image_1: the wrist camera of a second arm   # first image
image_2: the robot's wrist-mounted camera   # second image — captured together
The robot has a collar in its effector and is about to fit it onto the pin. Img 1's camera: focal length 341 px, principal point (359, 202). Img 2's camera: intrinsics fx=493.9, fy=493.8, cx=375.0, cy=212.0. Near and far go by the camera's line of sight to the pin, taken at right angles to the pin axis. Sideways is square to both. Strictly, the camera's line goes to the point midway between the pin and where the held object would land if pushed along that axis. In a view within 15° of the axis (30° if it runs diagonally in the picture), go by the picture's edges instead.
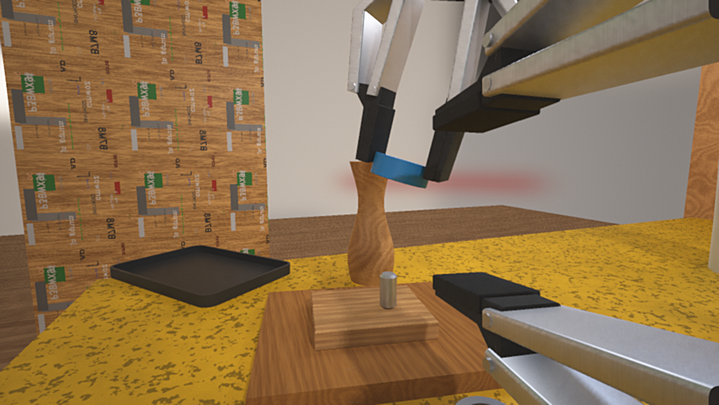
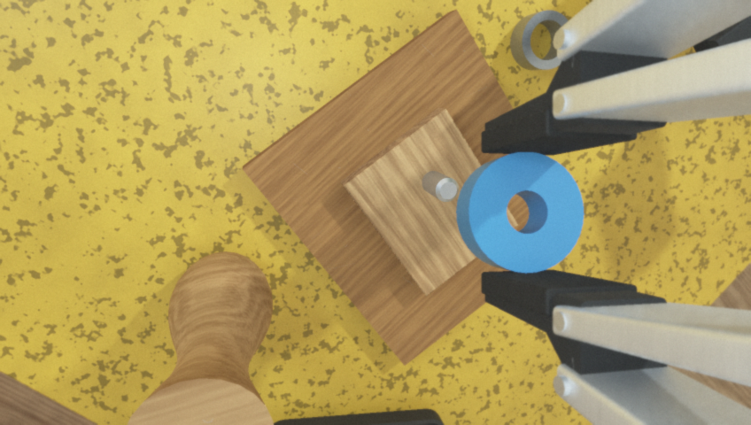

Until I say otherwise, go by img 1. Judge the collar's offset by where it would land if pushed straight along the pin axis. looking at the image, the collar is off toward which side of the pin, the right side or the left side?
the right side

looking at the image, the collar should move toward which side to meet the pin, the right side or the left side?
the left side

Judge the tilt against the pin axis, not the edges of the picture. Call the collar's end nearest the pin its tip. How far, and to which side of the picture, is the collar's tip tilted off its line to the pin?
16° to the left

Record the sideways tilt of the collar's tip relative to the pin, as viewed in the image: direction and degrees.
Left, 16°

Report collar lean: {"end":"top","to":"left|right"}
{"end":"top","to":"right"}

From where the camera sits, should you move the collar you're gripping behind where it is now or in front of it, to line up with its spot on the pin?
In front
